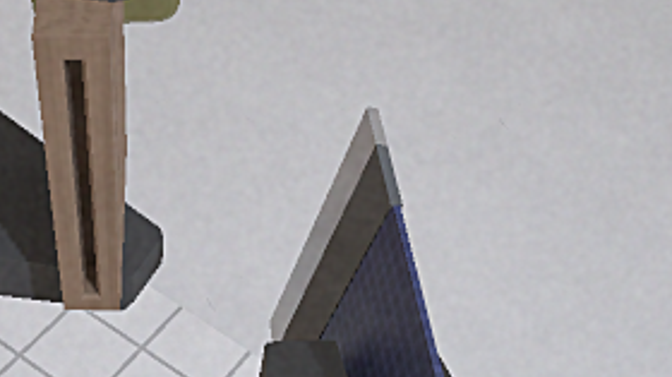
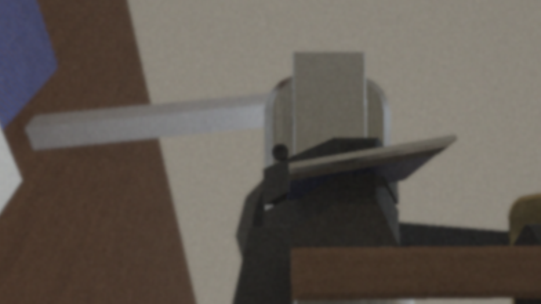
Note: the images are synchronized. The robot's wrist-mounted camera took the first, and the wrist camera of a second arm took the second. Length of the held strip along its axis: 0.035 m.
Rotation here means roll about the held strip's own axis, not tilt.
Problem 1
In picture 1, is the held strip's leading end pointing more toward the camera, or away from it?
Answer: away
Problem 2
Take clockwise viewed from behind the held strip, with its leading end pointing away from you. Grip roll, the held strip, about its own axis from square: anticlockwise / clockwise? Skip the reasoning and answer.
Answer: clockwise
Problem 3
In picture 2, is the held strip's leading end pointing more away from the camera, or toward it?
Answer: toward
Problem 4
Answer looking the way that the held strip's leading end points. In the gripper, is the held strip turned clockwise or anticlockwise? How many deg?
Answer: 10 degrees clockwise
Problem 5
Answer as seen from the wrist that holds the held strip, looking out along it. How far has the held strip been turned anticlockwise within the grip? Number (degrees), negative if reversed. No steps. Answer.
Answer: -10
